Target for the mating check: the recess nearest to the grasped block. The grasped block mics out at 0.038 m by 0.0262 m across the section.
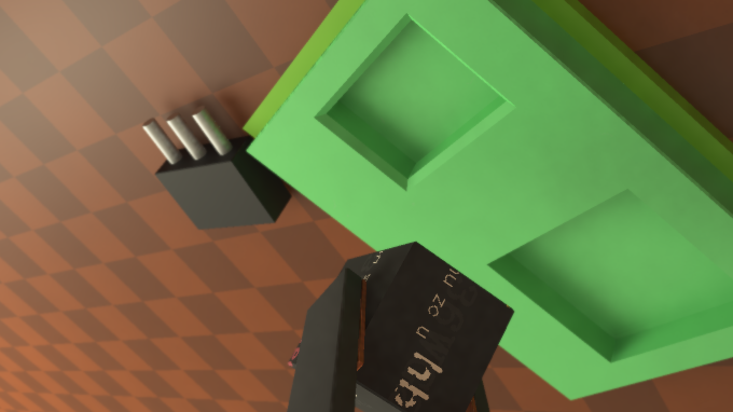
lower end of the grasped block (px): [424, 281]
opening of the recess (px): [406, 112]
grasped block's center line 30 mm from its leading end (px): [360, 399]
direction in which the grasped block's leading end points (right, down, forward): [0.49, -0.83, 0.27]
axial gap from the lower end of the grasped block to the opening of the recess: 36 mm
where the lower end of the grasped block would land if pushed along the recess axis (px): [470, 177]
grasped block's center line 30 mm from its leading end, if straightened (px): [375, 391]

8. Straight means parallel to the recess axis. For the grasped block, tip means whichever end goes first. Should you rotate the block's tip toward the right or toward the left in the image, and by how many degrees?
Toward the left, 3°

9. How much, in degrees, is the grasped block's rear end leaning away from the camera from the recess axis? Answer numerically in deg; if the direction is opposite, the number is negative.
19

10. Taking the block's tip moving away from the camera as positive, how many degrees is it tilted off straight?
-19°

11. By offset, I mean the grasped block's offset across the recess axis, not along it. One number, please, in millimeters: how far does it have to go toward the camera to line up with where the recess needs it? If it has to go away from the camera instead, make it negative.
+10 mm

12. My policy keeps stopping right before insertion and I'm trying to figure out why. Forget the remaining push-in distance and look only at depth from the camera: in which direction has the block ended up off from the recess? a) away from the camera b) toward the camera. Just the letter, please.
a
